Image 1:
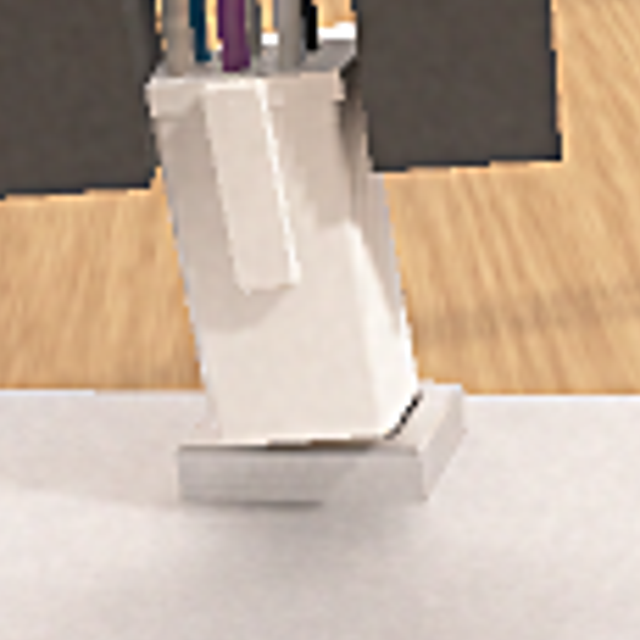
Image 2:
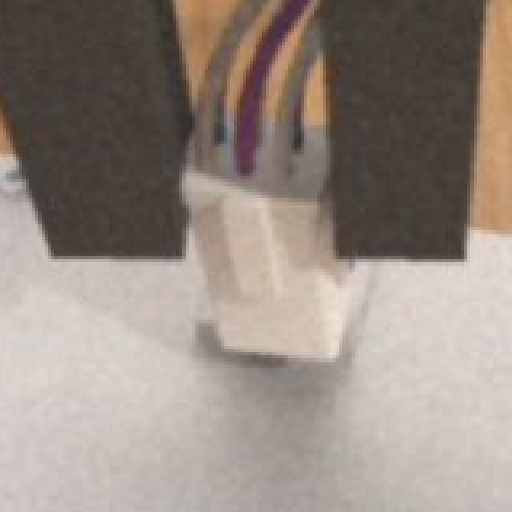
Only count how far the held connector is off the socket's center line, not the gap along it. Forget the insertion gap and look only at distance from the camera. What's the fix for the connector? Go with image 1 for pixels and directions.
Move it away from the camera.
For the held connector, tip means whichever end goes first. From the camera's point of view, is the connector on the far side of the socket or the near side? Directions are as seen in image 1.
The near side
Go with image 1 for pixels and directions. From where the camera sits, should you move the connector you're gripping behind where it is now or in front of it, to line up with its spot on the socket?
Behind
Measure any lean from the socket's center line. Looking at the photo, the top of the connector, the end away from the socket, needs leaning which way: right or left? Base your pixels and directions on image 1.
right
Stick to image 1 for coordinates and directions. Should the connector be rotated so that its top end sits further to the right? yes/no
yes
